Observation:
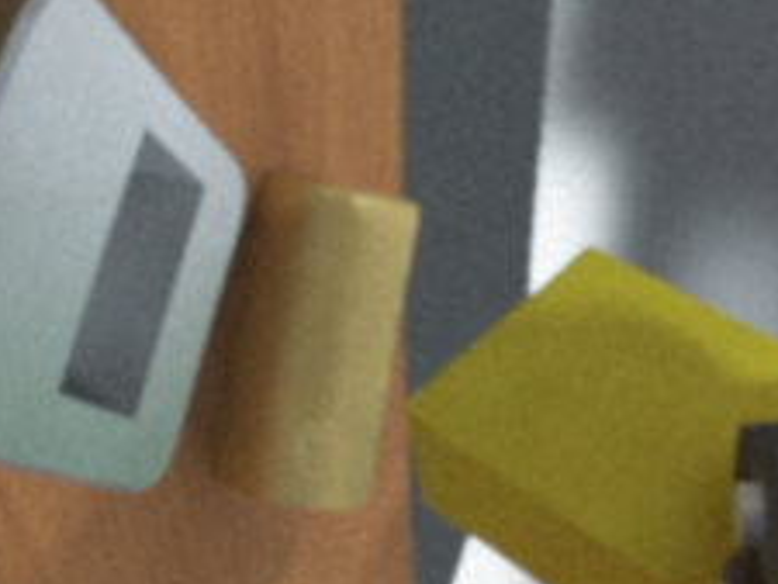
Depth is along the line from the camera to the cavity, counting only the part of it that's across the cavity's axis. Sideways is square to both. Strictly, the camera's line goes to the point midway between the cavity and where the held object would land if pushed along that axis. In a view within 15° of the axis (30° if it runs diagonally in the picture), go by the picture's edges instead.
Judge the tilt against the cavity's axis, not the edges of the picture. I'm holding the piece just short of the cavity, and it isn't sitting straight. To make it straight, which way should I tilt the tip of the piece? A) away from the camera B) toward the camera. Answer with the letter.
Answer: B
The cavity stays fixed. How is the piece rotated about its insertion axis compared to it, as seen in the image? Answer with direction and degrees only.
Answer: clockwise 29 degrees
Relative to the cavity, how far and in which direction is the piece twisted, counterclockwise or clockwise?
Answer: It's twisted 29° clockwise.
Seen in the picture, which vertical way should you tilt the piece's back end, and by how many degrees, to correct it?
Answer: Up, 19°
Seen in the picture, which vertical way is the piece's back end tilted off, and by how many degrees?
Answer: Down, 19°
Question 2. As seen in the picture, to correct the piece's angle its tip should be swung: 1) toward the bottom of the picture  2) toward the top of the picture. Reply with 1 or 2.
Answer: 1
